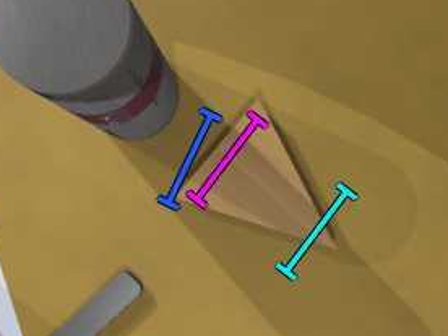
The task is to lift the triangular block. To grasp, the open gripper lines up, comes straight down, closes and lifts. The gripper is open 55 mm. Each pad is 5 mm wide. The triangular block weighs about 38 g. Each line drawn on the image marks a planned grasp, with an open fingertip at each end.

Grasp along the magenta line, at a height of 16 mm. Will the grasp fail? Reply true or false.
true
